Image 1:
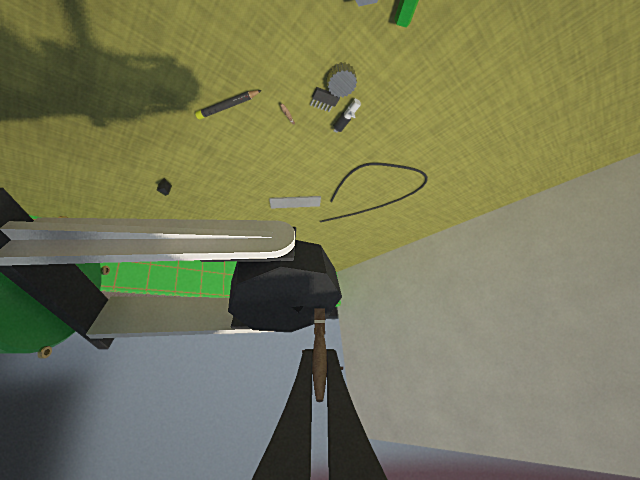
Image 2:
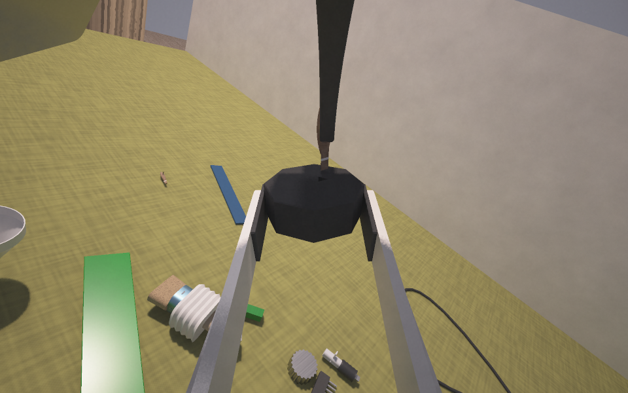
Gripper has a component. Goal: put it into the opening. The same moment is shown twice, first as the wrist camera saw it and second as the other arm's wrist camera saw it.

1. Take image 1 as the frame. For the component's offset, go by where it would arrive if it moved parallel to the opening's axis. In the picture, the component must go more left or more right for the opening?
More left
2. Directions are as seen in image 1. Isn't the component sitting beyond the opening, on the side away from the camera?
Yes
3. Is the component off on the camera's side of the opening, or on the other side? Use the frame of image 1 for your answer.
the other side
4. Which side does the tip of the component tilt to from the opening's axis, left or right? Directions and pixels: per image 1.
Right
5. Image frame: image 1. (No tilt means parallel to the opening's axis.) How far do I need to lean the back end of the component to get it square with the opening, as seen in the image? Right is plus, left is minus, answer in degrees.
9°
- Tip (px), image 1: [319, 309]
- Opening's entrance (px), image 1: [298, 308]
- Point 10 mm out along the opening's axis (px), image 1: [300, 330]
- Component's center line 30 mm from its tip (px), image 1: [319, 388]
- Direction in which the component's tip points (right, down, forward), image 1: [0.00, -0.69, 0.72]
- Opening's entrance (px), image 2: [321, 178]
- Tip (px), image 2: [323, 168]
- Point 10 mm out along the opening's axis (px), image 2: [322, 158]
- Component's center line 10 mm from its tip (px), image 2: [323, 150]
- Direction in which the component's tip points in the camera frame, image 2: [-0.01, 0.79, 0.61]
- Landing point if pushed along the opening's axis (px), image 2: [323, 171]
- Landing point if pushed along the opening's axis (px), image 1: [319, 307]
